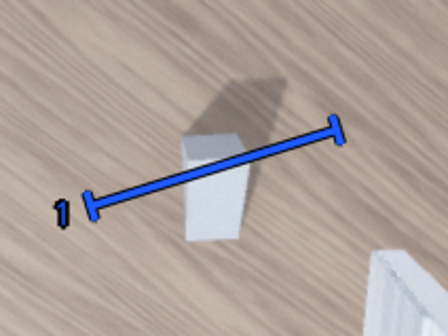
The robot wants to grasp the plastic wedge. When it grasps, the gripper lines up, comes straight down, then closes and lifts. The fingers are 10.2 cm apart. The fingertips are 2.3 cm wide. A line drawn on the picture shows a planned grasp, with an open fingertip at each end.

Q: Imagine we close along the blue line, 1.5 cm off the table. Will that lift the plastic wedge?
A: Yes.
